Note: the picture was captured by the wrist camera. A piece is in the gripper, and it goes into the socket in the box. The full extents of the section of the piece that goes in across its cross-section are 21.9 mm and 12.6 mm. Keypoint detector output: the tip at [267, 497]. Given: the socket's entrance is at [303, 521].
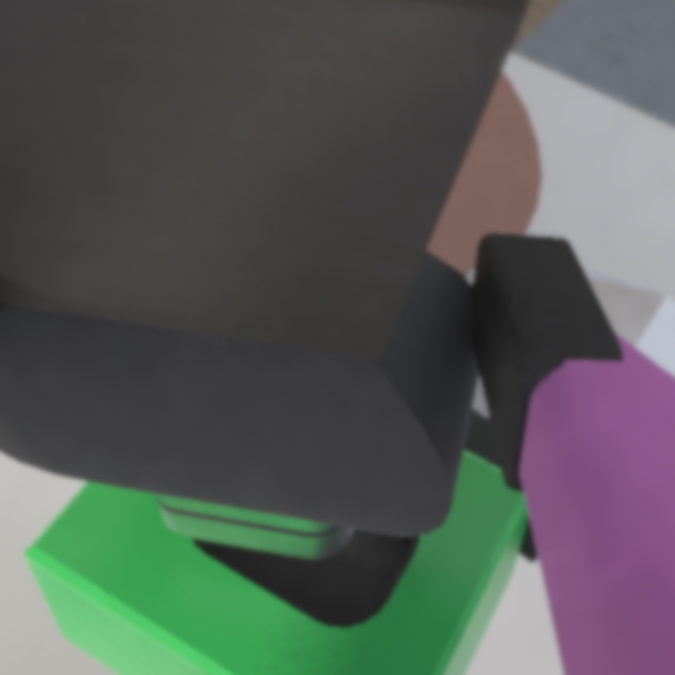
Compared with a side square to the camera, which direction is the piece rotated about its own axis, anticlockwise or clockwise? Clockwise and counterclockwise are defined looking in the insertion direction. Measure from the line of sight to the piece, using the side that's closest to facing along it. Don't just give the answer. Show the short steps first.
Across its tip, its midline runs from [181, 482] to [355, 513]
Square to the camera, that would run from [174, 529] to [355, 468]
So it's rolled about 31° clockwise
Answer: Clockwise
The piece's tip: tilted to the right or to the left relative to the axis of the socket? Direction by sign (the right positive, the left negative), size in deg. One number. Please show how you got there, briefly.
Tip at [267, 497]
50 mm back along its center line: [187, 168]
If it were straight, that would be at [234, 190]
The difference has a component of 46.3 px to the left
At about 12.75 px/mm, that's 46.3 / 12.75 = 3.6 mm
Its tail end leans asin(3.6 / 50) = 4° that way, so its tip points to the right
Answer: +4
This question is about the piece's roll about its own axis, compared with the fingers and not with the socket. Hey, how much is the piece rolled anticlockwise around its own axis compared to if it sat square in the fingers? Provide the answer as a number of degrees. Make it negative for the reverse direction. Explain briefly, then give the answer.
Across its tip, its midline runs from [181, 482] to [355, 513]
Square in the fingers, that would run from [175, 503] to [358, 492]
So it's rolled about 14° clockwise
Answer: -14
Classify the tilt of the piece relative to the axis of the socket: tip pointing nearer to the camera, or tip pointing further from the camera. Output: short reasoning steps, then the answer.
Tip at [267, 497]
50 mm back along its center line: [187, 168]
If it were straight, that would be at [234, 190]
The difference has a component of 28.2 px further from the camera
At about 8.64 px/mm, that's 28.2 / 8.64 = 3.3 mm
Its tail end leans asin(3.3 / 50) = 4° that way, so its tip points nearer to the camera
Answer: Nearer
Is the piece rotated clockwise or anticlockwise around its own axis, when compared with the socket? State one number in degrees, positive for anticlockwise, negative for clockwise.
+17
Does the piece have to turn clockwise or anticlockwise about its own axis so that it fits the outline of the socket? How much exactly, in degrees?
Clockwise, 17 deg
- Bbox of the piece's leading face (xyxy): [159, 438, 369, 564]
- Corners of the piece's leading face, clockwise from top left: [201, 438], [369, 466], [340, 564], [159, 531]
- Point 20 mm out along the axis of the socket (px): [298, 430]
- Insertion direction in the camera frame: [-0.08, 0.75, 0.65]
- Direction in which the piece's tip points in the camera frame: [0.00, 0.78, 0.62]
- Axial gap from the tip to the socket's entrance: 6.3 mm
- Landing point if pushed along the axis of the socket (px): [270, 524]
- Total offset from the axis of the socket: 4.0 mm
